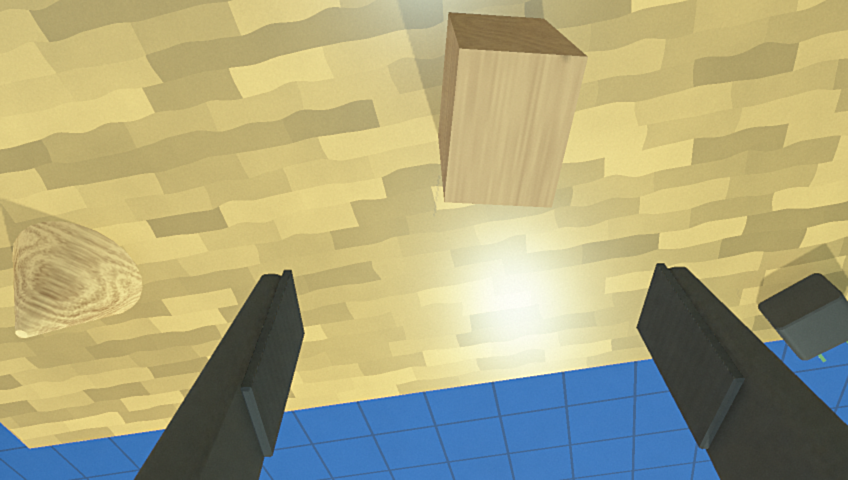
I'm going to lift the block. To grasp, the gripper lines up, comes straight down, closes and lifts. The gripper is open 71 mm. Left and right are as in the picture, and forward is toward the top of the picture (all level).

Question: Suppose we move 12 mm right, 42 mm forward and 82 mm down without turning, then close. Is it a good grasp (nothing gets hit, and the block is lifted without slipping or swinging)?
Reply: Yes

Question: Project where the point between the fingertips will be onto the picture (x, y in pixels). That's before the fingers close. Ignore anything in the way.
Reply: (496, 9)

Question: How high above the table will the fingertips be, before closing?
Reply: 11 mm

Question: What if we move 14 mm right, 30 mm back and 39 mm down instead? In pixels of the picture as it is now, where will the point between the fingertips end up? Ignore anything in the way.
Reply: (499, 288)

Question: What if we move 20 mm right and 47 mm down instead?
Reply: (525, 189)
